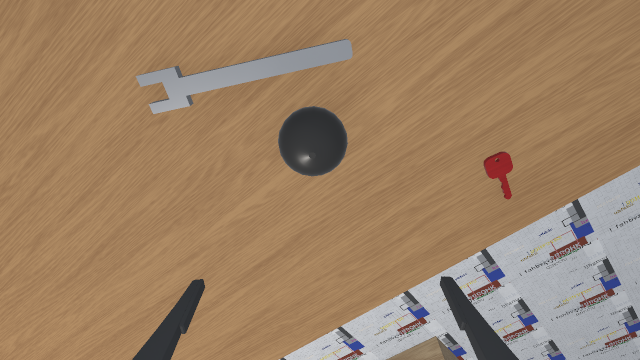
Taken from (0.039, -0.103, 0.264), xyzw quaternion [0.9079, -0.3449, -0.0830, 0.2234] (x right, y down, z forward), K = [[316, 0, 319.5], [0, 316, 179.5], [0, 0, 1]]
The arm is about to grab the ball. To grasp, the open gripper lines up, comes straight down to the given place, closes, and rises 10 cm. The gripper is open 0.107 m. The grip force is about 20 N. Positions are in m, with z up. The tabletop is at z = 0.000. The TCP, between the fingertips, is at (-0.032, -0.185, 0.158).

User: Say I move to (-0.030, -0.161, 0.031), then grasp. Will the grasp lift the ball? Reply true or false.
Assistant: true

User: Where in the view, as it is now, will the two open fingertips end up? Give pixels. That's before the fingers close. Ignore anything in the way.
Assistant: (234, 144) and (370, 142)

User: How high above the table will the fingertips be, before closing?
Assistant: 0.031 m

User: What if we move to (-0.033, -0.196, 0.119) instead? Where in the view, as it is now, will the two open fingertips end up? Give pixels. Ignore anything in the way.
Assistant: (240, 243) and (425, 240)

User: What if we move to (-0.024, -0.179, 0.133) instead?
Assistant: (221, 233) and (431, 230)

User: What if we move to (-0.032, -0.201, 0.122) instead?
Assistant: (247, 252) and (434, 249)

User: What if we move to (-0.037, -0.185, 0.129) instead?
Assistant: (215, 247) and (412, 244)

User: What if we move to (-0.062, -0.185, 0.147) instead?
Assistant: (174, 295) and (381, 292)

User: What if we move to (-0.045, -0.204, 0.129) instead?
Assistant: (233, 274) and (420, 271)

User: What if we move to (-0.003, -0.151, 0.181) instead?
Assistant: (154, 237) and (484, 233)

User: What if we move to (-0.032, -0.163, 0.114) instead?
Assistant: (199, 201) and (392, 199)
